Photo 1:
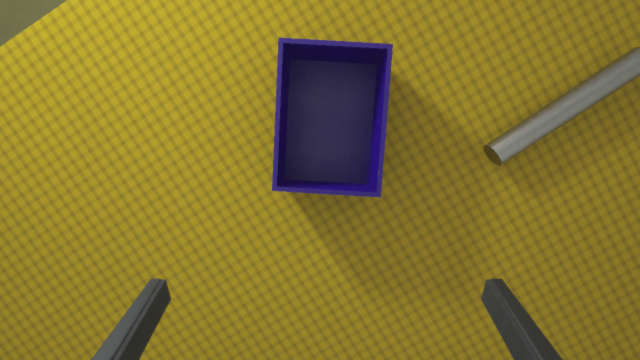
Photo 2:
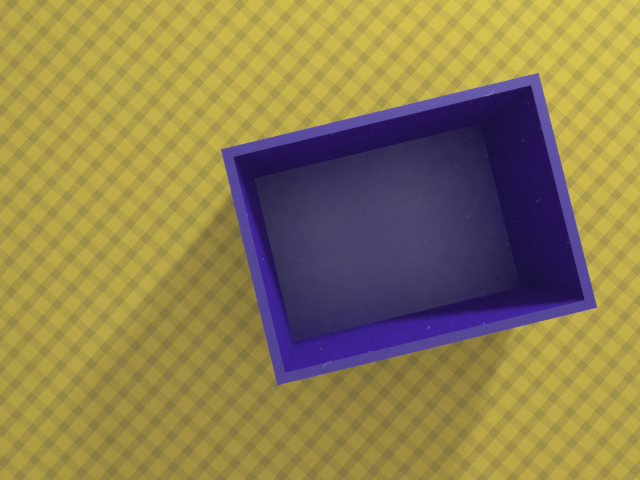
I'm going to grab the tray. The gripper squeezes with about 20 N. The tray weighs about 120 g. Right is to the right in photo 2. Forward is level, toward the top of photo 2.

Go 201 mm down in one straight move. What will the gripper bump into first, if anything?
Nothing
